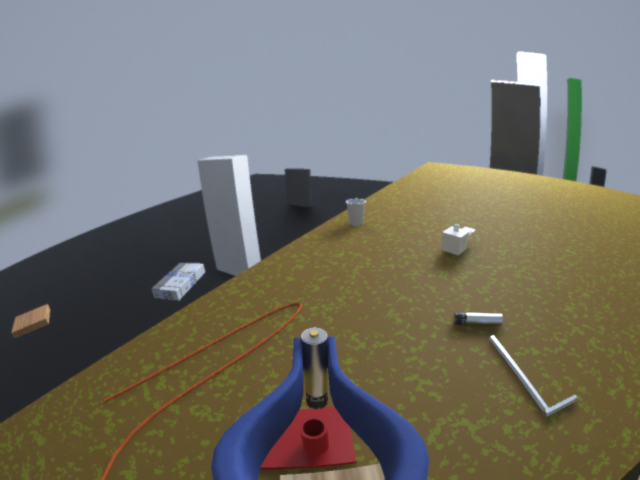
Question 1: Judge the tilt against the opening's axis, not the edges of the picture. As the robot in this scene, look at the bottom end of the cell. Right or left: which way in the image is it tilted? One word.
left
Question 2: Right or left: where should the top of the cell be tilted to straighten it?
left
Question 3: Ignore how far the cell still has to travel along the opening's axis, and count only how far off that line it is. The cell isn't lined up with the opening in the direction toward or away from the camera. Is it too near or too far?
Too far
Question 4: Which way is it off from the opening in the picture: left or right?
Right
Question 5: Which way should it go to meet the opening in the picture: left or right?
Left
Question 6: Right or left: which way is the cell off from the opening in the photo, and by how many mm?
Right, 3.4 mm
